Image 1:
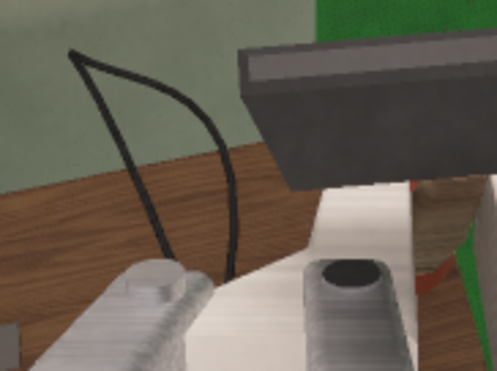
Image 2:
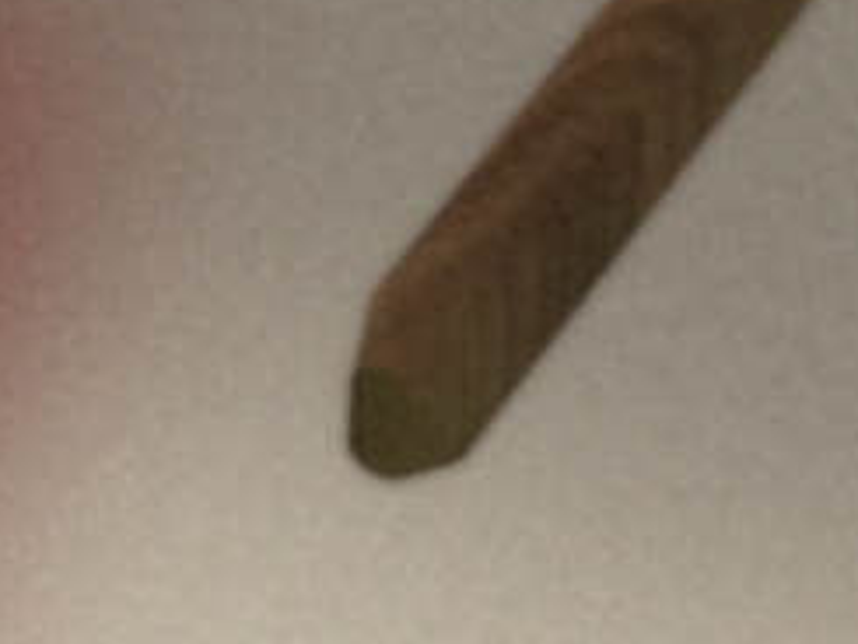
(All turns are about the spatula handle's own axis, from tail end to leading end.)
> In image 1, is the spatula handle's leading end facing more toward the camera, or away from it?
away
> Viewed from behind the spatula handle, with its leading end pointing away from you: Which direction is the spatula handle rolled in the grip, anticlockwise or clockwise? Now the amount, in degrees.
5 degrees anticlockwise
